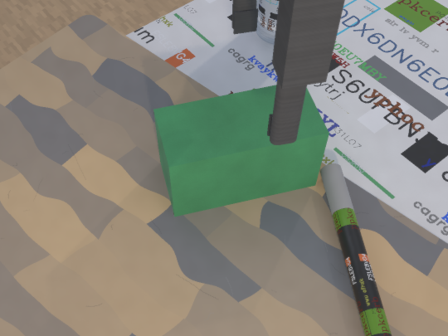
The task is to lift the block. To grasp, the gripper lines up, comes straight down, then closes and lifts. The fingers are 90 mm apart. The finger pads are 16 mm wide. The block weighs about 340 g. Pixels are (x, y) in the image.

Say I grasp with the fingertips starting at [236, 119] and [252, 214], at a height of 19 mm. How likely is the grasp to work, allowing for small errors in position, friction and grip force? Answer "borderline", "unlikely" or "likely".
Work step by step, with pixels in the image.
Way in: clear.
The fingers overlap it by 45 mm from their tips.
Width at the pads: 54 mm
Once gripped, the pads press on it about 5° from head-on.
Weight: about 340 g
Center of mass: [237, 149], 4 mm horizontally from the middle of where it's gripped
The pads can hold that.
Answer: likely
